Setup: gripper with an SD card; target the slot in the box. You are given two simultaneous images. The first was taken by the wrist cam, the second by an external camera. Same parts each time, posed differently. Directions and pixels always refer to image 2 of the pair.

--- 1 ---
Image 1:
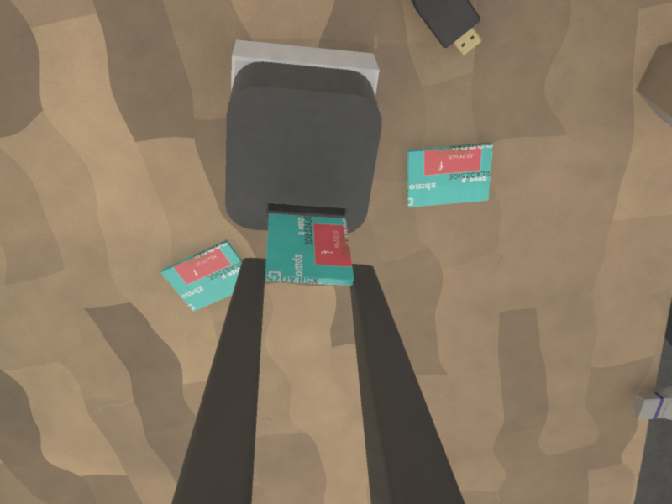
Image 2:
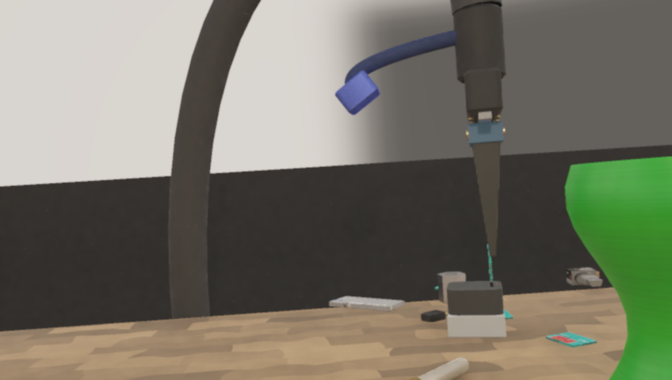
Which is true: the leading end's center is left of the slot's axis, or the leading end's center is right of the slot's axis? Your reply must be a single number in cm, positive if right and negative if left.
0.00

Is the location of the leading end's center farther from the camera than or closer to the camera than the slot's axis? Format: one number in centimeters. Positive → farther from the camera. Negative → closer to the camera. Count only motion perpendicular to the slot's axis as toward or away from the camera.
0.00

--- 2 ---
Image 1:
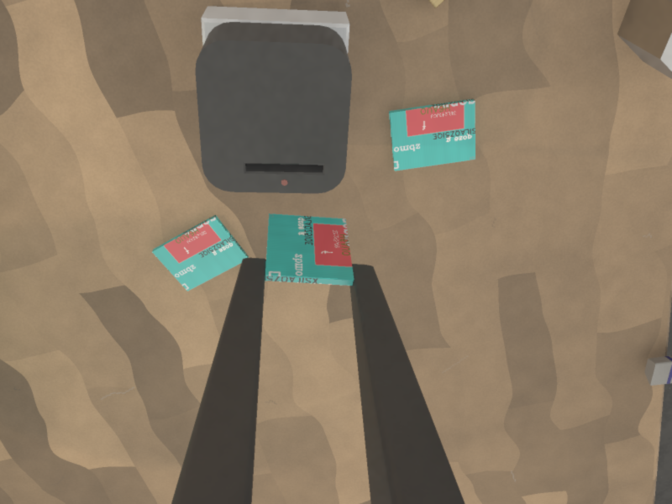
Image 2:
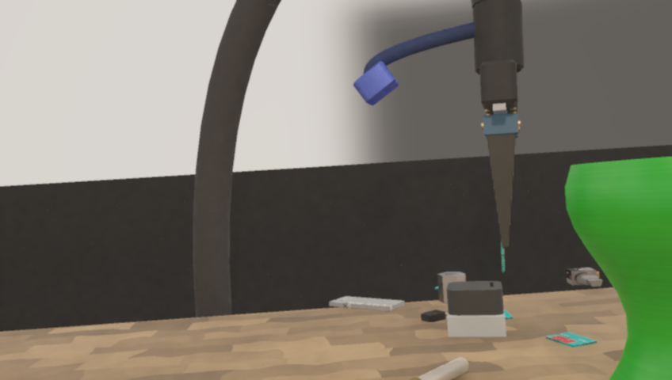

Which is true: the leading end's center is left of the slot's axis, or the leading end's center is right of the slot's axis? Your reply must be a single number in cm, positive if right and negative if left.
1.12

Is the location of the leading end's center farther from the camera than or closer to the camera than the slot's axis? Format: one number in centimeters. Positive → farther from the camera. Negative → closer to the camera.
0.75

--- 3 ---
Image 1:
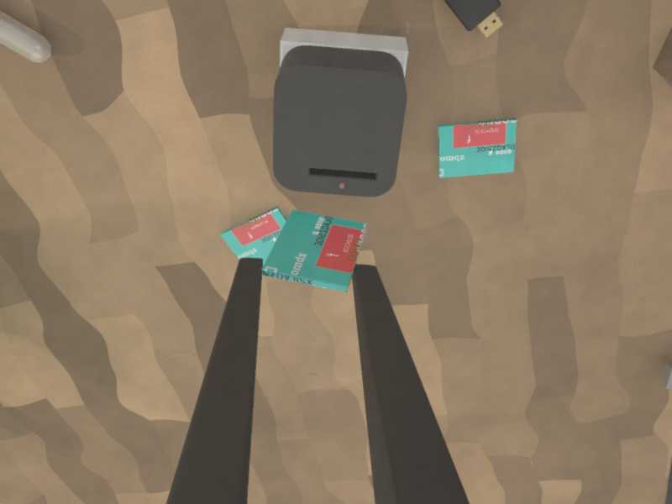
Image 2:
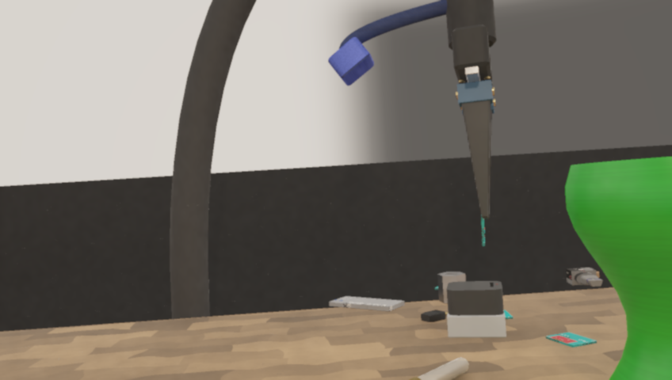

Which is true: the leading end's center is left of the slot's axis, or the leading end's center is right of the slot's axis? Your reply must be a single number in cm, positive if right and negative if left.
-0.46

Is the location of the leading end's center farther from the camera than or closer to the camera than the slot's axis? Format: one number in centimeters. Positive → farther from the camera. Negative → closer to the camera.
-0.35

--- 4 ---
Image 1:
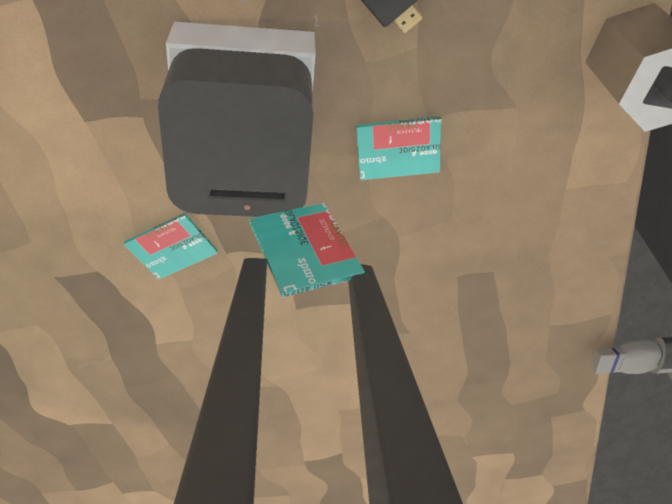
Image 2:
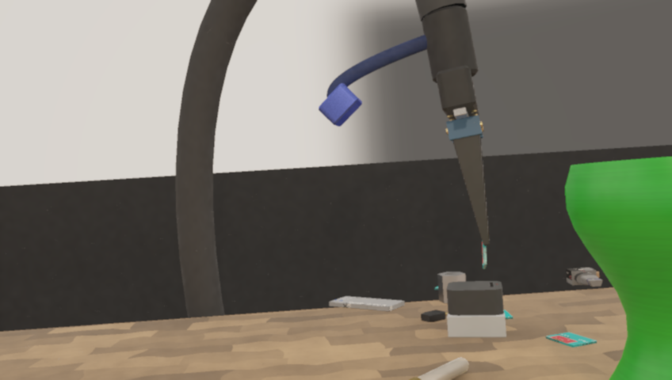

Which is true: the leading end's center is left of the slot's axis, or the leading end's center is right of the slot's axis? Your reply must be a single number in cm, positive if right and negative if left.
-0.50

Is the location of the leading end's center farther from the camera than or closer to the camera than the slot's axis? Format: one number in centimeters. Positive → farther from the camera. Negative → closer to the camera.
1.31
